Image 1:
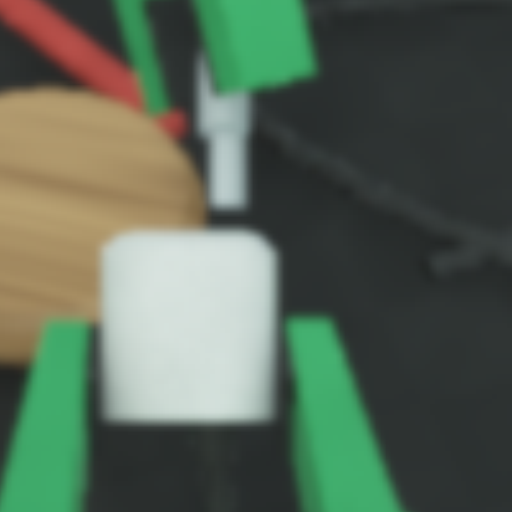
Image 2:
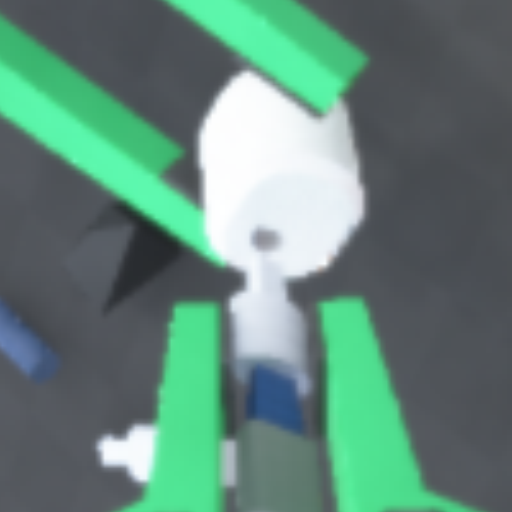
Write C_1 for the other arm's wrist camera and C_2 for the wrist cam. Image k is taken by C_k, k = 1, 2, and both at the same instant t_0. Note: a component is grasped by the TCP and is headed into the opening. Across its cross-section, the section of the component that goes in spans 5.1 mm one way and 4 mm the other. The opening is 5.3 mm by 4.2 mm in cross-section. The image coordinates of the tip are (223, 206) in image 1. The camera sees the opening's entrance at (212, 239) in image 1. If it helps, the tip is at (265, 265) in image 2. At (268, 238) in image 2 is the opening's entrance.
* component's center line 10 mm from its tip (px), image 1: (223, 132)
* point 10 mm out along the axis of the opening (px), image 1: (211, 165)
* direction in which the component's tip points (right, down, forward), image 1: [-0.01, 0.99, -0.11]
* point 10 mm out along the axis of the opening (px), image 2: (274, 284)
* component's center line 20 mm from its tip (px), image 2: (271, 364)
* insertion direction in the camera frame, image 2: [-0.05, -0.62, 0.78]
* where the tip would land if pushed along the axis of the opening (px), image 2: (263, 245)
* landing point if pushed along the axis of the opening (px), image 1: (223, 239)

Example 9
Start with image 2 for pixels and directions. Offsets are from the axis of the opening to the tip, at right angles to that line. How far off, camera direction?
1 mm too far from the camera.

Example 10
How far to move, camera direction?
1 mm toward the camera.

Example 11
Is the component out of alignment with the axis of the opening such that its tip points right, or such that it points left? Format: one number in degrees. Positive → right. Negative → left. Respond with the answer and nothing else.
2

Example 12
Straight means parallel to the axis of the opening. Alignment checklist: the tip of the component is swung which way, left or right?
right

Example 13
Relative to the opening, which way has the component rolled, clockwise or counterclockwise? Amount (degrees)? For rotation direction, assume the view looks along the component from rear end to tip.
Can't tell exactly from this view: probably between 9° clockwise and 29° counterclockwise. A closer look or another angle would help.
